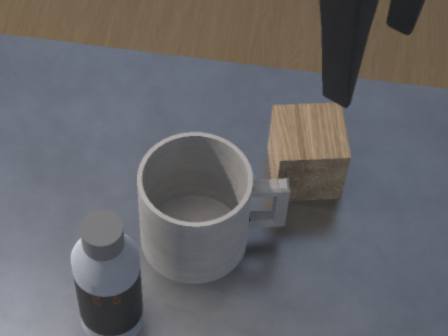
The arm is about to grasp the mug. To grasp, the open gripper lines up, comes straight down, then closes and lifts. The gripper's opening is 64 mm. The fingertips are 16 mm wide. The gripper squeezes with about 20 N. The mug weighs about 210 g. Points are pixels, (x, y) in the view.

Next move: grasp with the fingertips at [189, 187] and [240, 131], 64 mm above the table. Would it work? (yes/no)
yes
